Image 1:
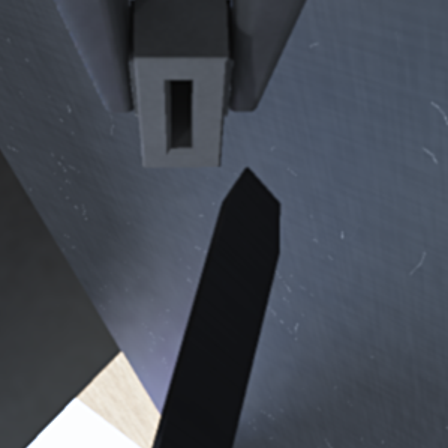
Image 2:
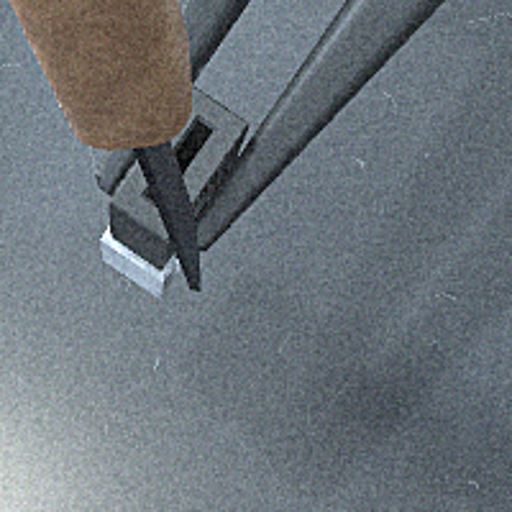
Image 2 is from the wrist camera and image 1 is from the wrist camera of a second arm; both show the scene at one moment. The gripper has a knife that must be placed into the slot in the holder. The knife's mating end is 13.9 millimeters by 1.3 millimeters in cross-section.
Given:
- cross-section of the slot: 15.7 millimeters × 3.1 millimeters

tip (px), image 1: (263, 185)
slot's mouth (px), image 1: (181, 119)
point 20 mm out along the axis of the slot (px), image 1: (182, 248)
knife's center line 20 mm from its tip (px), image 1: (233, 297)
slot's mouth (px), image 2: (179, 162)
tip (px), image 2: (197, 265)
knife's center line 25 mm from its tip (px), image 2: (177, 209)
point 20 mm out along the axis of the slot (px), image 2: (184, 136)
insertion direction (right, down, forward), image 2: [0.01, 0.10, 1.00]
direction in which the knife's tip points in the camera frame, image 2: [0.18, 0.30, 0.94]
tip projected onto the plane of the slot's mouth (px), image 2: (197, 267)
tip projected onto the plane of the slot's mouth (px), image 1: (262, 170)
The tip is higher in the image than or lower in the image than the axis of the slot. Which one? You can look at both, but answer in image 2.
lower
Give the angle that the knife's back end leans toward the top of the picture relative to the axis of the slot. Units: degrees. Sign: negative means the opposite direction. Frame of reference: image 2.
12
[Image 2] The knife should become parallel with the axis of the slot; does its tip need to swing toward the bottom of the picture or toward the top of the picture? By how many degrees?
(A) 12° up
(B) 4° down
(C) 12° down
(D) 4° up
A
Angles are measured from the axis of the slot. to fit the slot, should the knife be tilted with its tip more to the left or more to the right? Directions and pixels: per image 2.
left
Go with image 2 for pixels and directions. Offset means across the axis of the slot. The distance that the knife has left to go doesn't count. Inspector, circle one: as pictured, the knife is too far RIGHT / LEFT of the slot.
Right
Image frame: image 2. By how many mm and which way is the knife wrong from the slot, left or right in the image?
3 mm right
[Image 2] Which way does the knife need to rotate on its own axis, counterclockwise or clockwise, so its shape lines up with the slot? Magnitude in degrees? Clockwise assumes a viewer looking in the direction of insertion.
39° clockwise
